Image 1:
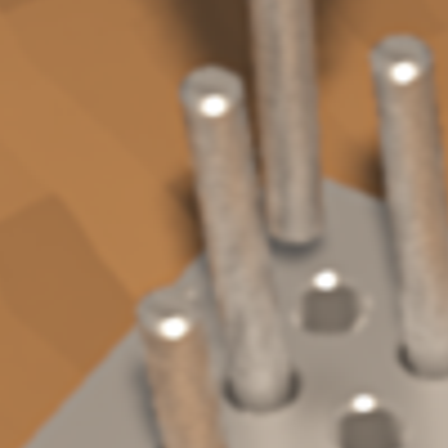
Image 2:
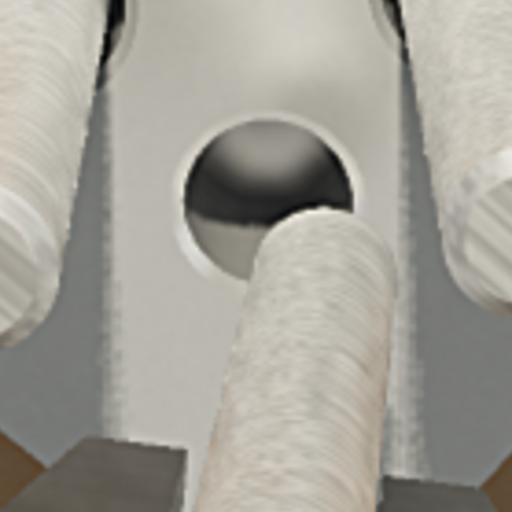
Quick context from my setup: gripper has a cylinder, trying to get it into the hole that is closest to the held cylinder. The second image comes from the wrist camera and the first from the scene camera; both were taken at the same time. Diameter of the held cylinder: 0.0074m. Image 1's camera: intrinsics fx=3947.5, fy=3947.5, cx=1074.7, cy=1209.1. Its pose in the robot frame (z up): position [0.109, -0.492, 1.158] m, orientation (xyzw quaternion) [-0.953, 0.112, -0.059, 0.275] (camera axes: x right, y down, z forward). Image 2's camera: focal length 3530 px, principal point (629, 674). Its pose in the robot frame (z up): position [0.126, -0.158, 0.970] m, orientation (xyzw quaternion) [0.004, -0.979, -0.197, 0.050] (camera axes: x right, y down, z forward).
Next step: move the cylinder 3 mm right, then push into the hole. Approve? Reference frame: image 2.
Not yet. That move goes the wrong way. Swing the cylinder's tail end 4 degrees right, pivoting on its tip. Move the cylinder 3 mm left. Then slide it straight in.
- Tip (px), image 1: (295, 227)
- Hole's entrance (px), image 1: (330, 305)
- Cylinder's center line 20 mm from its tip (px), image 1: (287, 107)
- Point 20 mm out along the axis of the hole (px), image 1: (313, 190)
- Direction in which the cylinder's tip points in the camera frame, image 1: [-0.12, 0.54, 0.84]
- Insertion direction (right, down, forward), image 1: [-0.05, 0.54, 0.84]
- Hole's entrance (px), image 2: (268, 205)
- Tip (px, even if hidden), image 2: (326, 274)
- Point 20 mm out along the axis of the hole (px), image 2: (269, 312)
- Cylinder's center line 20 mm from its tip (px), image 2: (305, 392)
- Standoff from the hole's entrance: 15 mm
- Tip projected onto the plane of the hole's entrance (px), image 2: (321, 199)
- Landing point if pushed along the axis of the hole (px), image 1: (308, 310)

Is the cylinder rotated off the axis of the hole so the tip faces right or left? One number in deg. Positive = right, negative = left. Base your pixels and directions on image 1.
-4

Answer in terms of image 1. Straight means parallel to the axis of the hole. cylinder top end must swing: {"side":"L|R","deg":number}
{"side":"L","deg":4}
